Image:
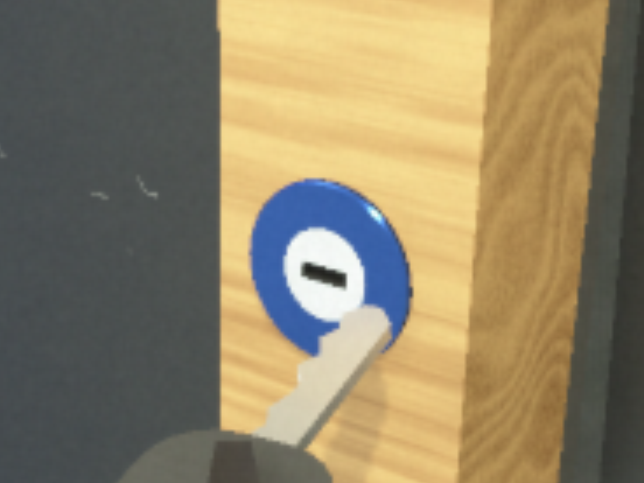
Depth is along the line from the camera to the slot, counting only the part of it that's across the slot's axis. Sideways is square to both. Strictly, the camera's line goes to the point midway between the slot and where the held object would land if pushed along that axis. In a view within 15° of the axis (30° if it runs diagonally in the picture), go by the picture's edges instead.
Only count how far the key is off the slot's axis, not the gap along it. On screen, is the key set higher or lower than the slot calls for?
lower
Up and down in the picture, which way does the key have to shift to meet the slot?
Up
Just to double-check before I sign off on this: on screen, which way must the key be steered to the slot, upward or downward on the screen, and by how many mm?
Upward, 8 mm
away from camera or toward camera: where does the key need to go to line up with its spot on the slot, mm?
away from camera, 10 mm
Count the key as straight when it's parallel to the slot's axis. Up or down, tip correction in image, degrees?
Down 13°
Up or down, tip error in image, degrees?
Up 13°
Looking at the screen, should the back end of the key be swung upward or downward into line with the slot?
upward
